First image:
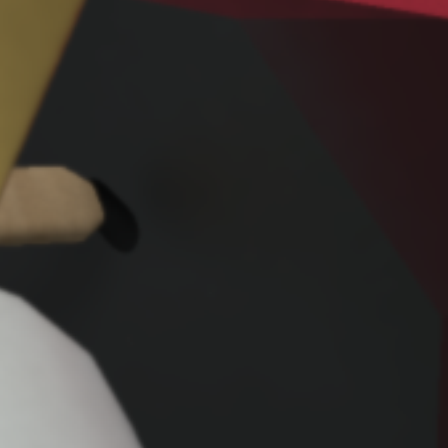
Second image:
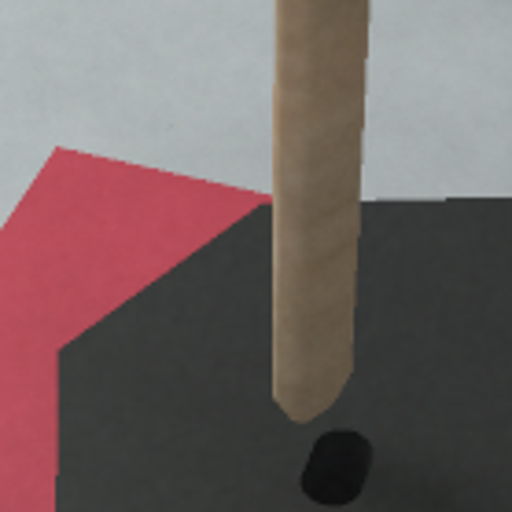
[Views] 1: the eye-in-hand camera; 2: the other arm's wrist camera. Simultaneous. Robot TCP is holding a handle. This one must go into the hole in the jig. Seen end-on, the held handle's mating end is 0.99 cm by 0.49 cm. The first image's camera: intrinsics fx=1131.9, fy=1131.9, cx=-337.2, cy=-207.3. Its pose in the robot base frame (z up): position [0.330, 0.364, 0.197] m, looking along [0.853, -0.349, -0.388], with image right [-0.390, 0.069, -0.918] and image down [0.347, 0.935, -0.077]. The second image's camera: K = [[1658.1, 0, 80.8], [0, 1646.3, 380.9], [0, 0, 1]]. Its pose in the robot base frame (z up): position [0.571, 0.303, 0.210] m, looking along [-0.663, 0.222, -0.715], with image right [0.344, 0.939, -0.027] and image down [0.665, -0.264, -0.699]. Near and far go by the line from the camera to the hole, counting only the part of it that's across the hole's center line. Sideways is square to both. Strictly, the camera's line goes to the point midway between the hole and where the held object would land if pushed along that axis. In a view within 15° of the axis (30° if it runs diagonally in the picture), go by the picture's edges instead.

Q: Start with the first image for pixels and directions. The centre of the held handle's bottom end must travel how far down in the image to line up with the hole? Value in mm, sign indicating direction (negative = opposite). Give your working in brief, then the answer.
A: Leading end at (91, 203), hole at (108, 214)
Gap along the axis ≈ 6.5 mm
Pushed straight in, it lands at (126, 200)
Its miss has a component of 12.9 px up in the image
Scale that way ≈ 7.63 px/mm
Offset = 12.9 / 7.63 = 1.7 mm
=> 1.7
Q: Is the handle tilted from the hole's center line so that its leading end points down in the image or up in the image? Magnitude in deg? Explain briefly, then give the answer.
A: Leading end at (91, 203)
10 mm back along its center line: (35, 205)
If it were straight, that would be at (34, 208)
The difference has a component of 2.9 px up in the image
At about 7.98 px/mm, that's 2.9 / 7.98 = 0.4 mm
Its rear end leans asin(0.4 / 10) = 2° that way, so its leading end points down in the image
=> 2° down
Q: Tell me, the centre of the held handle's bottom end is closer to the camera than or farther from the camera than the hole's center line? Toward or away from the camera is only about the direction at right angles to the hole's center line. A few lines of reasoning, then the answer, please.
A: The first image: leading end at (91, 203), hole at (108, 214)
The second image: leading end at (310, 406), hole at (337, 467)
Let g be the gap along the axis, d the offset away from the first image's camera, and s the offset downward in the first image
s ≈ -1.7 mm
In the first image it looks 1.9 mm out along the axis: 0.73 g + 0.68 d = 1.9
In the second image it looks 6.3 mm out along the axis: 0.67 g - 0.62 d + 0.41 s = 6.3
Solving: g = 6.5 mm, d = -4.2 mm
=> closer
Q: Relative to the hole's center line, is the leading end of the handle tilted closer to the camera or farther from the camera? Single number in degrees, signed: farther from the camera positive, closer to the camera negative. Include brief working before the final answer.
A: If it were straight, the handle would be seen about 47° from end-on
It's seen about 45° from end-on
Its rear end leans 47 - 45 = 2° closer to the camera, so its leading end points farther from the camera
=> 2
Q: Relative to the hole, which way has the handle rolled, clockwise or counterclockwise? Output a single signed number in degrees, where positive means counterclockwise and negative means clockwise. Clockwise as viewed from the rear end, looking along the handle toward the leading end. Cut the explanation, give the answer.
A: -30
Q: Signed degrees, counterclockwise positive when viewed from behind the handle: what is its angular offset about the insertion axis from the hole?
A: -30
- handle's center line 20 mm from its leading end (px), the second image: (314, 269)
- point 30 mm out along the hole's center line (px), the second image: (362, 267)
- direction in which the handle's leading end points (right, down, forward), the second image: [0.08, 0.71, 0.70]
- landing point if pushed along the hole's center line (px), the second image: (306, 445)
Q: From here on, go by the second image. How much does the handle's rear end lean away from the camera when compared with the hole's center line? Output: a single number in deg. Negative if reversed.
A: 1
